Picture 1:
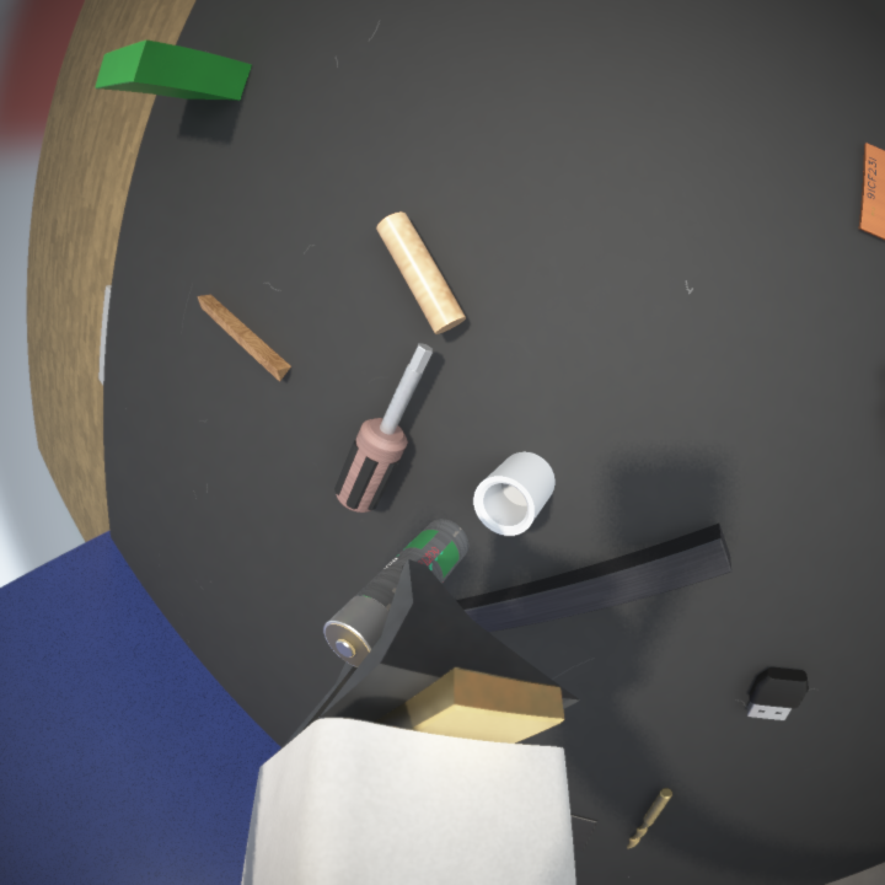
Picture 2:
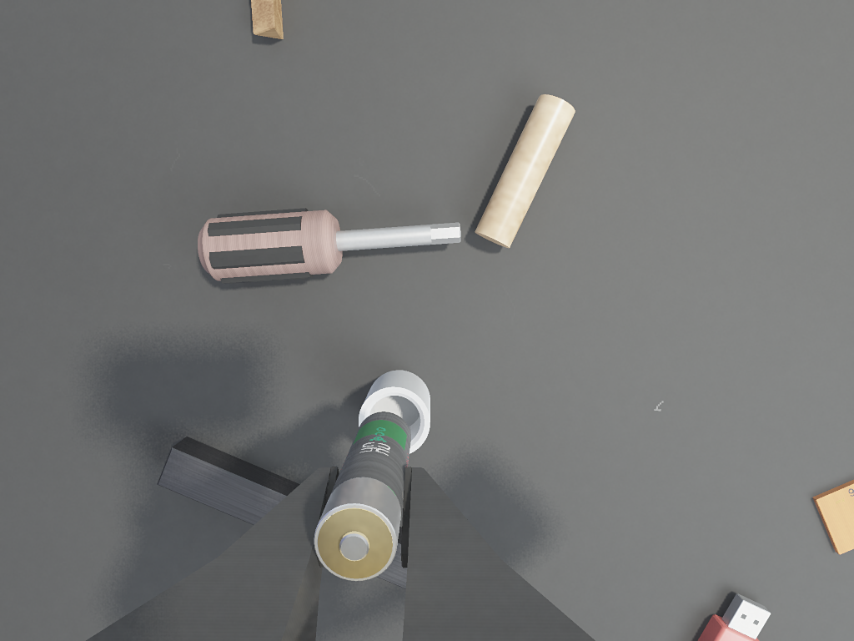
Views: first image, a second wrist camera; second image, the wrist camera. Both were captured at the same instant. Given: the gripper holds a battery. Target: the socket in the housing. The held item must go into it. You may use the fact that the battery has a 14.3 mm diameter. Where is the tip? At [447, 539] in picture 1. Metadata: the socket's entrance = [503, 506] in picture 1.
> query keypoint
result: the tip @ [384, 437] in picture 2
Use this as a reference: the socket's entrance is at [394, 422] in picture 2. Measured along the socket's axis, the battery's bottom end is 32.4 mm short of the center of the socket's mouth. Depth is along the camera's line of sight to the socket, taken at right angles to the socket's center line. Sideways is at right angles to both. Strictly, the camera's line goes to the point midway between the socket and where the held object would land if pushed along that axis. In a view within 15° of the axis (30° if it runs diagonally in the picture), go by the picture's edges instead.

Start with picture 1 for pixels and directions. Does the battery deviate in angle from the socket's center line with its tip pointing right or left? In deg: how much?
2° left
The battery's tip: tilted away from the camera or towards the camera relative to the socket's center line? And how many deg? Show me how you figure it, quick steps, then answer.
If it were straight, the battery would be seen about 42° from end-on
It's seen about 42° from end-on
Its rear end leans 42 - 42 = 0°
So: 0°
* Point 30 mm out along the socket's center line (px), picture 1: [466, 547]
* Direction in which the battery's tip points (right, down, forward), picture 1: [0.46, -0.36, 0.81]
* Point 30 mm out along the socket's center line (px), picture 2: [386, 455]
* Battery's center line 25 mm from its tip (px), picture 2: [372, 479]
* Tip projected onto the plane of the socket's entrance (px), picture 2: [393, 404]
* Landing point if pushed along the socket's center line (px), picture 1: [490, 496]
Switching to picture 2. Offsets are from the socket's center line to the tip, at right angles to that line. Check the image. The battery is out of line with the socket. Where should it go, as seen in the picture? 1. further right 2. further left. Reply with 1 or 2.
1
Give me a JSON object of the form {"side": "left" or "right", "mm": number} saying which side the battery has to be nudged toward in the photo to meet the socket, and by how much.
{"side": "right", "mm": 1.8}
